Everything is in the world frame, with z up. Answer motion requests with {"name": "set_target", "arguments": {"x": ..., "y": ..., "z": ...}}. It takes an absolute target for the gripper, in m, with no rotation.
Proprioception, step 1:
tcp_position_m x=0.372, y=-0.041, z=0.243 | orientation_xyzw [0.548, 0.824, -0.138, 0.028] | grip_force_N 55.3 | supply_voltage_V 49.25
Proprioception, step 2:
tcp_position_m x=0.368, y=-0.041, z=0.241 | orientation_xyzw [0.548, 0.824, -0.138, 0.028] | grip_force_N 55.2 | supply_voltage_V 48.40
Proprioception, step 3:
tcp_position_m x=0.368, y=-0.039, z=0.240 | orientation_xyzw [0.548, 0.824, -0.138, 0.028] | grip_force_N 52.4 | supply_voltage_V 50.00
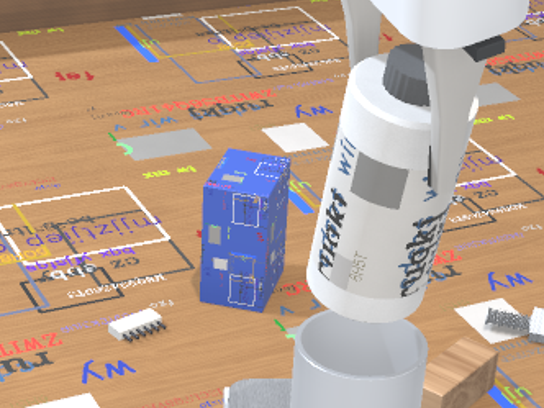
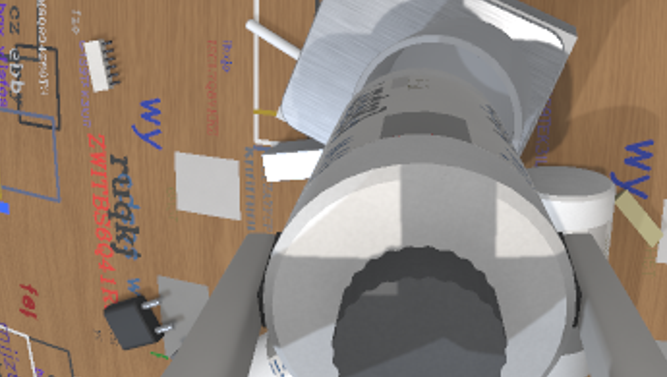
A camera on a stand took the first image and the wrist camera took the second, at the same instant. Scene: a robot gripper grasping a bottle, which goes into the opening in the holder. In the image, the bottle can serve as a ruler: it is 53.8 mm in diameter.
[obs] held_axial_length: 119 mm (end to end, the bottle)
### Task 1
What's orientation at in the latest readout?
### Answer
[0.548, 0.824, -0.138, 0.028]
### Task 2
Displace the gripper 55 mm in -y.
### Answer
{"name": "set_target", "arguments": {"x": 0.368, "y": -0.094, "z": 0.240}}
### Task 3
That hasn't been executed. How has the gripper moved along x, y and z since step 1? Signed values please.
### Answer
x=-0.004, y=0.002, z=-0.003
